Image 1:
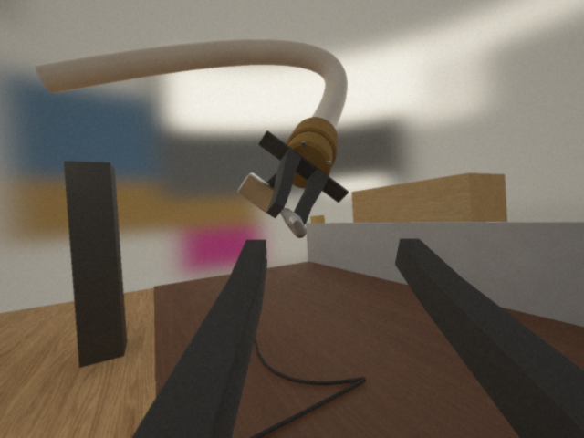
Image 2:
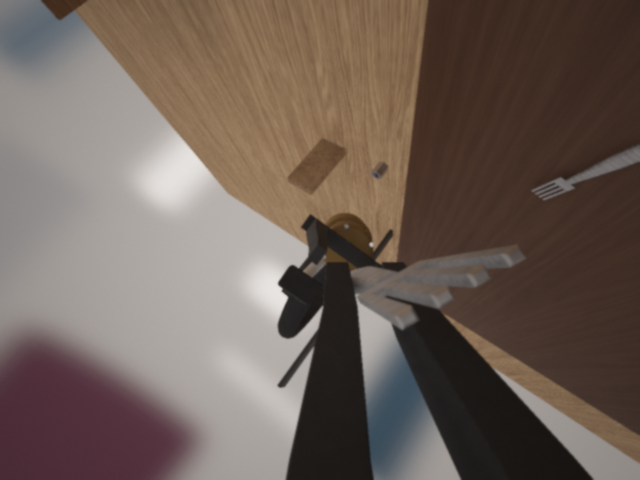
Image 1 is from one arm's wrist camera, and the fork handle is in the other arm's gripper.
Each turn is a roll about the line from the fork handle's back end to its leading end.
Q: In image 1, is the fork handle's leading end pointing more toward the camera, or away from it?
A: toward
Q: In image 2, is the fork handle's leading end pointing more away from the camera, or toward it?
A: away
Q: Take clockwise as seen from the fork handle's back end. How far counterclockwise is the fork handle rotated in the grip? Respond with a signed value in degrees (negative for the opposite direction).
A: 29
